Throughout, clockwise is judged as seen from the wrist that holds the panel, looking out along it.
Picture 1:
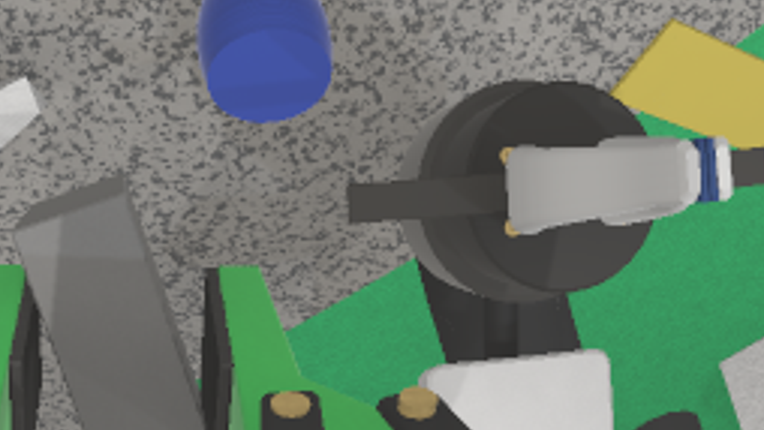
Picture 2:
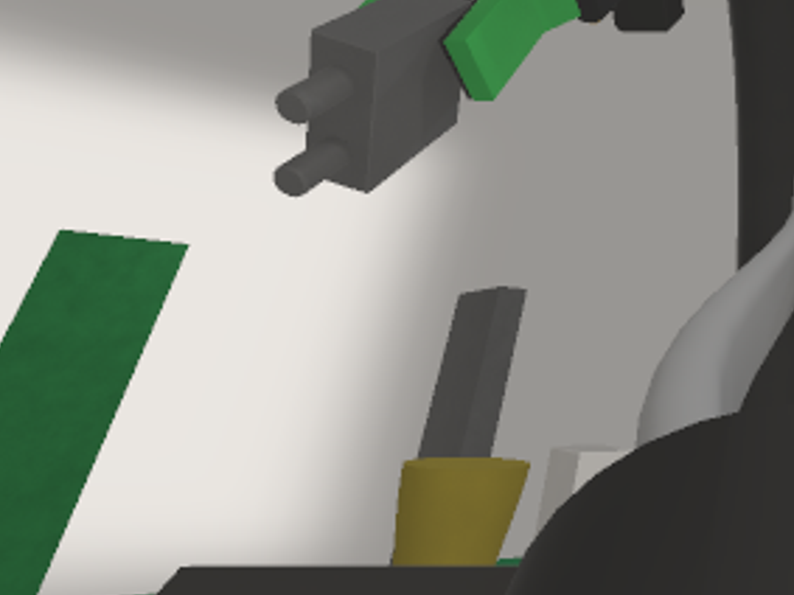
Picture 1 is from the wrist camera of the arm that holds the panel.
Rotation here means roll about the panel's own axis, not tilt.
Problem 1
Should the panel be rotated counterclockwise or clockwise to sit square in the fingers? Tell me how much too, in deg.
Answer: Clockwise, 20°
